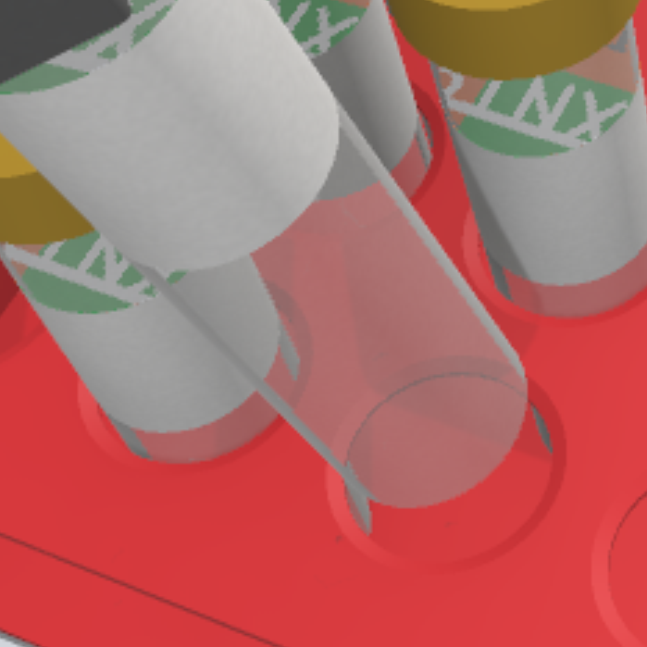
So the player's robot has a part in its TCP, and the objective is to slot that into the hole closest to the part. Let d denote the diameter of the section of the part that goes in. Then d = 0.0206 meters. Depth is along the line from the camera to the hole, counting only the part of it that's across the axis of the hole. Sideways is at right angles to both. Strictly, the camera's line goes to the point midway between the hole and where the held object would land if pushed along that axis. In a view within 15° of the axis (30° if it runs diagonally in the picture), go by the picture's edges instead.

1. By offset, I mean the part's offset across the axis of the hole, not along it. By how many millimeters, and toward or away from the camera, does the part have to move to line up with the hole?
2 mm away from the camera.
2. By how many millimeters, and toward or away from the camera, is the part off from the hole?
2 mm toward the camera.
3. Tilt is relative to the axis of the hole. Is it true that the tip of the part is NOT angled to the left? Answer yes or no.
yes
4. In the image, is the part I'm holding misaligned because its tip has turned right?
Yes
